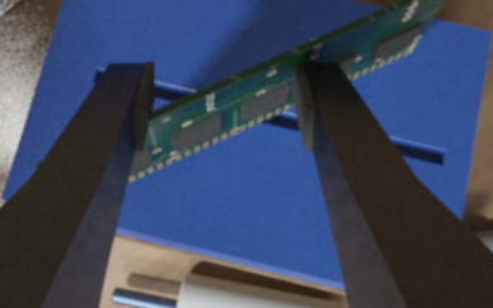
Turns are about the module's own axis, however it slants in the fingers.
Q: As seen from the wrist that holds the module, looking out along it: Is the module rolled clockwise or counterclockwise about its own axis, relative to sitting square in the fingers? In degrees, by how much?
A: 26 degrees counterclockwise
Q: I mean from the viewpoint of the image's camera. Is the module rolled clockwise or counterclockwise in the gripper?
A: counterclockwise
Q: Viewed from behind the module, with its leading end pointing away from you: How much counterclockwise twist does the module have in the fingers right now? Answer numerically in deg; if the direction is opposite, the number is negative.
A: 26
